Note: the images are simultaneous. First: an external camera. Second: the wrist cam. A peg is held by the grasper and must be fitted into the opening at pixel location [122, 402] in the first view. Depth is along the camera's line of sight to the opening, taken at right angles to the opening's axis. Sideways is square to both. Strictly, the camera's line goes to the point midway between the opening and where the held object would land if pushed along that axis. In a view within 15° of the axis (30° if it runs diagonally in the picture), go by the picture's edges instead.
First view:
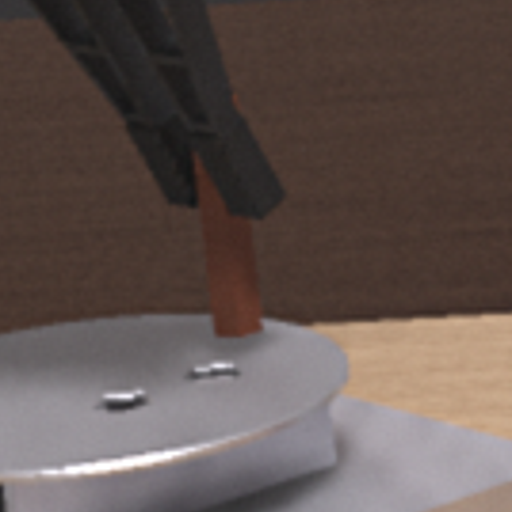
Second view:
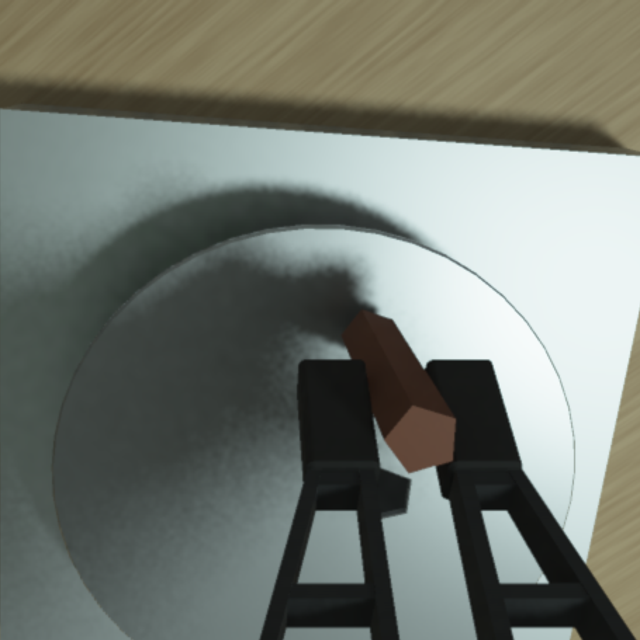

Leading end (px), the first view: (238, 331)
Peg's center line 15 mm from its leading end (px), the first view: (228, 247)
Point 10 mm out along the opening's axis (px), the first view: (115, 345)
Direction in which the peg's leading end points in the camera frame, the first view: [0.11, 0.99, 0.11]
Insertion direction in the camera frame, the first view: [0.12, 0.99, 0.11]
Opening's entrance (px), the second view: (383, 494)
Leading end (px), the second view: (369, 335)
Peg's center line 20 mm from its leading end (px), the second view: (390, 377)
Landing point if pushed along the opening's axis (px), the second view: (365, 328)
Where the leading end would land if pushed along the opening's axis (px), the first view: (240, 352)

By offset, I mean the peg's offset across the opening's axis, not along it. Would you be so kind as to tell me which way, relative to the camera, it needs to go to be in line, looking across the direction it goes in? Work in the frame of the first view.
Toward the camera

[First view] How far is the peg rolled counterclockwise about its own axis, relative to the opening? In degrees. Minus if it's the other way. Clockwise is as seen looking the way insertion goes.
+4

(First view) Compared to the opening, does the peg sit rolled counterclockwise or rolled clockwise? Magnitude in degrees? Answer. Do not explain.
4° counterclockwise

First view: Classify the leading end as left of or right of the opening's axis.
Right

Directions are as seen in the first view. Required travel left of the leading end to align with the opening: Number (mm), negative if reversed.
+21

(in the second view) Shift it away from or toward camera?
Away
